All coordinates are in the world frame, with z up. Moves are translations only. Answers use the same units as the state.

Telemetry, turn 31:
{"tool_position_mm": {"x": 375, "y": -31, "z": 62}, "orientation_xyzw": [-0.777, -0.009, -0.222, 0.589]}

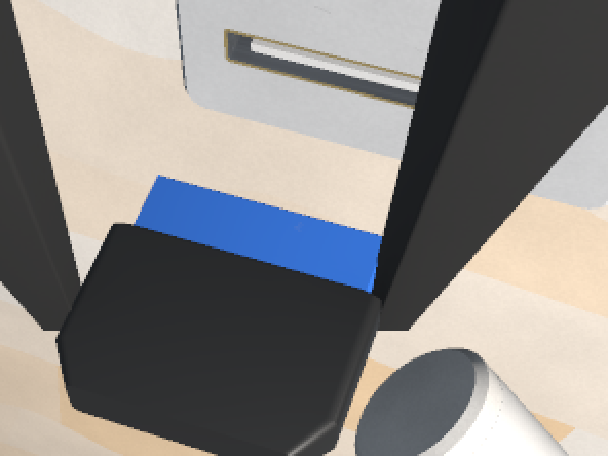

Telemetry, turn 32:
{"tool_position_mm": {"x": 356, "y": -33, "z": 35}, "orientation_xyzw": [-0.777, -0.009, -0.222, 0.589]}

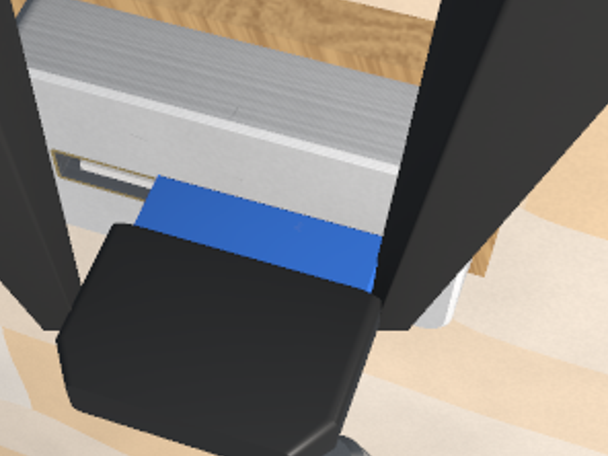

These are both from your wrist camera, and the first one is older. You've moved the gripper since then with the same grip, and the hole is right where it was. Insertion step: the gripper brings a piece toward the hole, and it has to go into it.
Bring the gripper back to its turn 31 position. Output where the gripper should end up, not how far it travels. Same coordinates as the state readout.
{"x": 375, "y": -31, "z": 62}
